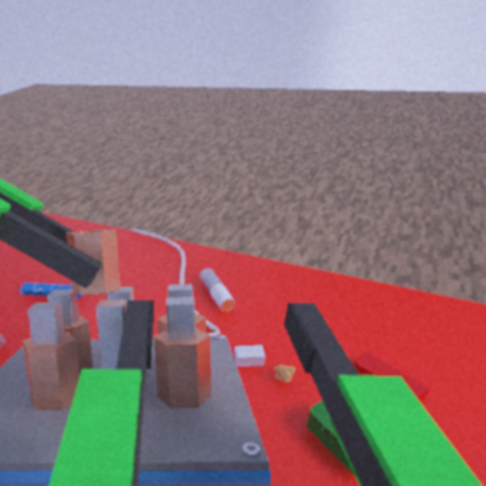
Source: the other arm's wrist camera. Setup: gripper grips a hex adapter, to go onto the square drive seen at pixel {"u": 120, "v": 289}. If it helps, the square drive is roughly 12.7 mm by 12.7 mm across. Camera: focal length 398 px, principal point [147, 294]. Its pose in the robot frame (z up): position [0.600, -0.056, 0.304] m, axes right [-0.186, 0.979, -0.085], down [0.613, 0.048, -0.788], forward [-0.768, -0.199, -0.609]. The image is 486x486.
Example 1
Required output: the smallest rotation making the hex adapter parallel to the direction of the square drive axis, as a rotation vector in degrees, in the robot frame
[0, 0, 0]

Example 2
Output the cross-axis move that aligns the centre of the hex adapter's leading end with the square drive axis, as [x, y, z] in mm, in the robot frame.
[-0.3, 13.6, 0.7]

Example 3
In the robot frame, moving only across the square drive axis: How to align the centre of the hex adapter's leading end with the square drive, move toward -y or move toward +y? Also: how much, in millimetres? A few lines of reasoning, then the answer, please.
Move to the right ≈ 12.9 mm, along [-0.31, 0.95, -0.08]
Move further from the camera ≈ -4.3 mm, along [-0.86, -0.32, -0.40]
y: 12.9 × 0.95 + -4.3 × -0.32 = 13.6 mm
Answer: +y, 13.6 mm
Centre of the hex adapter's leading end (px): [96, 289]
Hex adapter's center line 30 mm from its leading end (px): [91, 234]
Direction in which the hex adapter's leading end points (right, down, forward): [0.06, 0.97, 0.23]

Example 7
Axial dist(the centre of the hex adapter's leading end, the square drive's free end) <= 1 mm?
Yes
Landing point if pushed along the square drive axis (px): [96, 290]
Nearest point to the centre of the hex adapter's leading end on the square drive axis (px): [120, 289]
